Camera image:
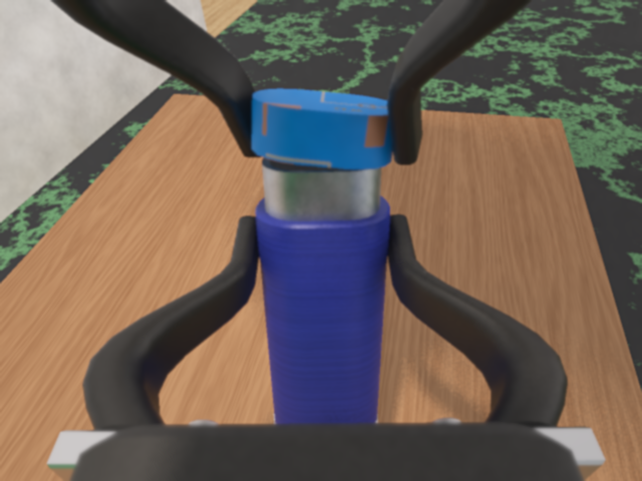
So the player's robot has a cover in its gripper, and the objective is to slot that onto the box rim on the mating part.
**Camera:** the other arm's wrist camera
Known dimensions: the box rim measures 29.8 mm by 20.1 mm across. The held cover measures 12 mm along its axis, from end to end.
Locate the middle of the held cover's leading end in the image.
[322, 151]
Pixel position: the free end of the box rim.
[321, 159]
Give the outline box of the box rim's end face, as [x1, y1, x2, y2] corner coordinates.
[262, 147, 382, 172]
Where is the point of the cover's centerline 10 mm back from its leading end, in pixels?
[325, 110]
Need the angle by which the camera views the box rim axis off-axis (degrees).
73°
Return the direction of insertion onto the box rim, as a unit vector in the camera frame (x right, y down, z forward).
[0.02, 0.88, 0.47]
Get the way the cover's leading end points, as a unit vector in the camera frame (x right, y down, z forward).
[-0.09, 0.88, 0.46]
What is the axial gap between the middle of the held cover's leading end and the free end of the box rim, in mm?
2 mm
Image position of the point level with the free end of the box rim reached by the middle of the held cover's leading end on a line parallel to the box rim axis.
[322, 159]
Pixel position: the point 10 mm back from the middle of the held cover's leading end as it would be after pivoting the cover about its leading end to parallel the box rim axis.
[321, 110]
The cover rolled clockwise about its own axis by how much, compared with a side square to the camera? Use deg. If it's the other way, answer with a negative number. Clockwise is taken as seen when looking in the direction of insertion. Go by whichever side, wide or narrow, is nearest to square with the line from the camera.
0
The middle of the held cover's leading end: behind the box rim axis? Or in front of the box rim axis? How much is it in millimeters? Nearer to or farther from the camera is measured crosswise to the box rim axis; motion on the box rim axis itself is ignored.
0 mm
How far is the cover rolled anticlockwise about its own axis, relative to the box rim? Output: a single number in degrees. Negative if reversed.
-3
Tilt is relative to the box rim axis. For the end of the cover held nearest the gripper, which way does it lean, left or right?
right
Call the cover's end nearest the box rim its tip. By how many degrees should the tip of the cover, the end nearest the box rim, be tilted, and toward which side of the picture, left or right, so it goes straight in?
6° to the right
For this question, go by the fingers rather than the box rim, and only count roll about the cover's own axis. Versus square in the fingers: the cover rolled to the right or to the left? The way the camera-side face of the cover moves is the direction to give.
right
